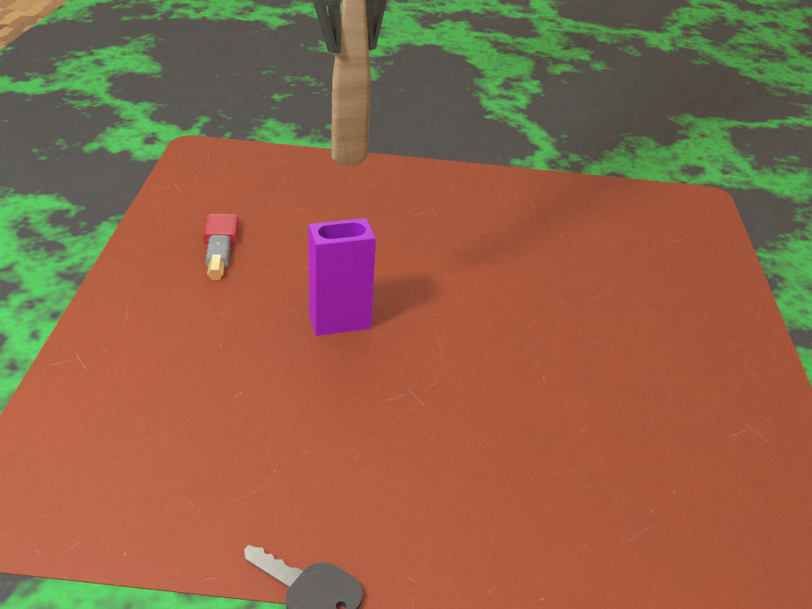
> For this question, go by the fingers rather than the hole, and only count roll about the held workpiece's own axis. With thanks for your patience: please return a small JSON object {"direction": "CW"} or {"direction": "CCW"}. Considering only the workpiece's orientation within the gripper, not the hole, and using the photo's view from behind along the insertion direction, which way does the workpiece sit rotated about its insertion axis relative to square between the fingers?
{"direction": "CW"}
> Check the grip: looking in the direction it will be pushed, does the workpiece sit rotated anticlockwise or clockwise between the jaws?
It sits rotated clockwise between the jaws.
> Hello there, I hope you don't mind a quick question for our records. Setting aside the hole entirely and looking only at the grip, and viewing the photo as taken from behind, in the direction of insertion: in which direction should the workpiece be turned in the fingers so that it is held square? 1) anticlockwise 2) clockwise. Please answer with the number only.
1
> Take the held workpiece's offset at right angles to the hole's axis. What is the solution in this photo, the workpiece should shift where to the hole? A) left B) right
A
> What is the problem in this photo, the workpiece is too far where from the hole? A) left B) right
B
